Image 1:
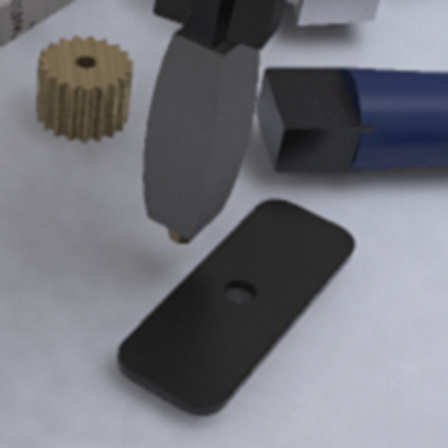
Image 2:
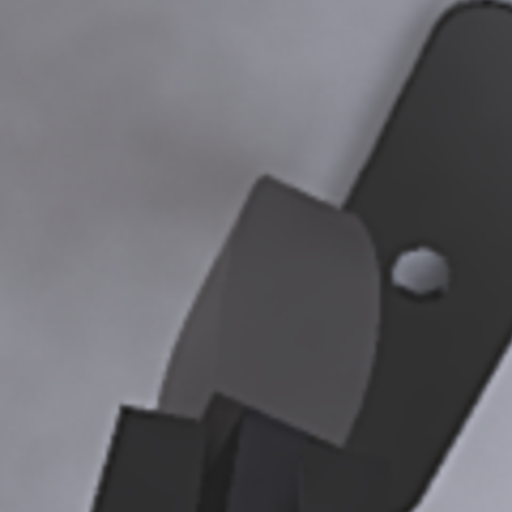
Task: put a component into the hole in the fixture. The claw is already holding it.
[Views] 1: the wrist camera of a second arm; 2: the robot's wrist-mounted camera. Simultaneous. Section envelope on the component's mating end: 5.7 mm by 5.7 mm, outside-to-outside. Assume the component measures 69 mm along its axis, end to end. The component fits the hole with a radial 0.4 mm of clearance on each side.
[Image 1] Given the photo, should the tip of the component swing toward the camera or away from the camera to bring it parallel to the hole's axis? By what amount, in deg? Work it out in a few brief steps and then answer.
If it were straight, the component would be seen about 48° from end-on
It's seen about 48° from end-on
Its tail end leans 48 - 48 = 0°
Final answer: 0 deg
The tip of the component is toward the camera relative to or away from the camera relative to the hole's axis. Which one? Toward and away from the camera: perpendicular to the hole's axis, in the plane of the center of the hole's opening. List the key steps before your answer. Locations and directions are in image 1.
Image 1: tip at [181, 235], hole at [240, 290]
Image 2: tip at [291, 218], hole at [421, 277]
Let g be the gap along the axis, d the offset away from image 1's camera, and s the offset to the right in image 1
s ≈ -14.9 mm
In image 1 it looks 8.8 mm out along the axis: 0.72 g + 0.69 d + 0.03 s = 8.8
In image 2 it looks -6.8 mm out along the axis: 0.44 g - 0.9 d + 0.05 s = -6.8
Solving: g = 4.4 mm, d = 8.9 mm
Final answer: away
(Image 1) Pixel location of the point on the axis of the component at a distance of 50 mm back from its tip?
[215, 35]
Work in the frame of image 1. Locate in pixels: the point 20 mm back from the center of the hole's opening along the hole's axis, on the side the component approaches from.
[257, 220]
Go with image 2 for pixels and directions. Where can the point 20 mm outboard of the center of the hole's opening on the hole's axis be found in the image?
[424, 362]
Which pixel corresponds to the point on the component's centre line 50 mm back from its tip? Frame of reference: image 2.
[248, 470]
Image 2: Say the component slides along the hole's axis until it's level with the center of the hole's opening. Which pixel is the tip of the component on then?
[294, 202]
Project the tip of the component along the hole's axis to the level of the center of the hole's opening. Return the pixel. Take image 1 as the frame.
[178, 250]
